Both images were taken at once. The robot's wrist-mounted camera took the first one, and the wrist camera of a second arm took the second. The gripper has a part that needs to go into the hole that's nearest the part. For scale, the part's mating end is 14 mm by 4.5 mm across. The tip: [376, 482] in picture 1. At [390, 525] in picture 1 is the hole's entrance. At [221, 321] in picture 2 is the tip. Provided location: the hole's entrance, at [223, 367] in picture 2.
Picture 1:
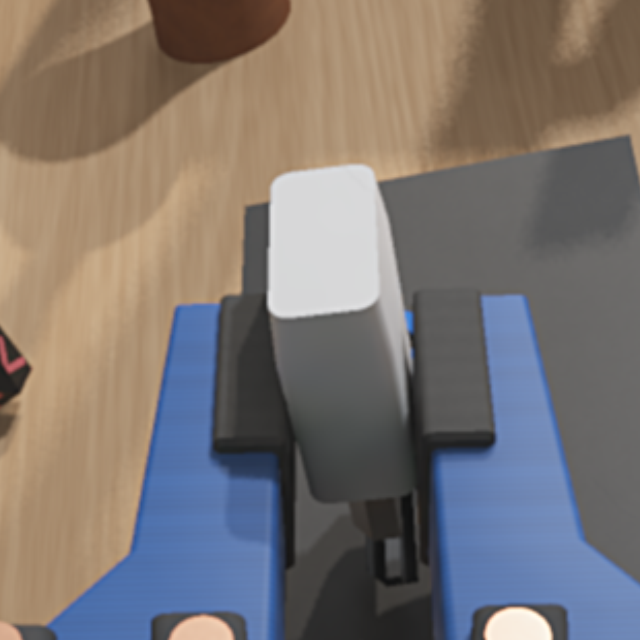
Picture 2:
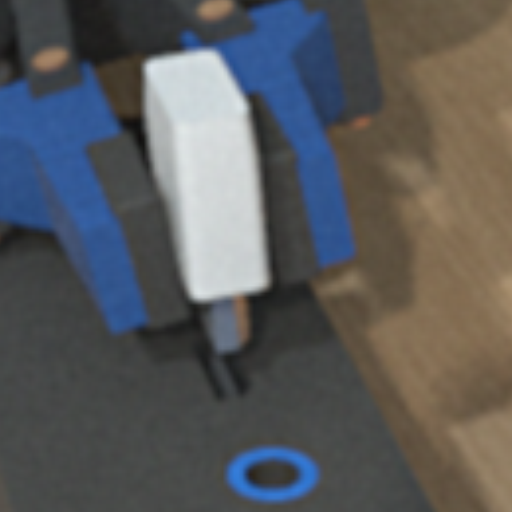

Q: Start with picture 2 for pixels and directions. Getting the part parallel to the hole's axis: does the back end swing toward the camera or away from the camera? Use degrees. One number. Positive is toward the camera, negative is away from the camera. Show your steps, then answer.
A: If it were straight, the part would be seen about 59° from end-on
It's seen about 58° from end-on
Its back end leans 59 - 58 = 1° toward the camera, so its tip points away from the camera
=> -1

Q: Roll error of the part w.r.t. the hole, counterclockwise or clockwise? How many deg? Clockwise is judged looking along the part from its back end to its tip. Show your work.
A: Across its tip, its midline runs from [204, 325] to [239, 318]
Matched to the hole, that would run from [204, 325] to [239, 318]
So it's rolled about 0°
=> 0°
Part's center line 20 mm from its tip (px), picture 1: [345, 339]
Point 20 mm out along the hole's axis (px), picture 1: [344, 393]
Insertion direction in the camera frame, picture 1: [0.23, 0.69, 0.69]
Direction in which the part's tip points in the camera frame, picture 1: [0.15, 0.70, 0.69]
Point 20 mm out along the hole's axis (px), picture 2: [220, 227]
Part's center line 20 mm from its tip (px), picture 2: [205, 179]
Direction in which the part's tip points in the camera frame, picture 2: [0.06, 0.78, 0.62]
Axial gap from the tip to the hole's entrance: 6.7 mm
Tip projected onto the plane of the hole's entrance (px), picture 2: [222, 367]
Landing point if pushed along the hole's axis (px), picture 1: [390, 524]
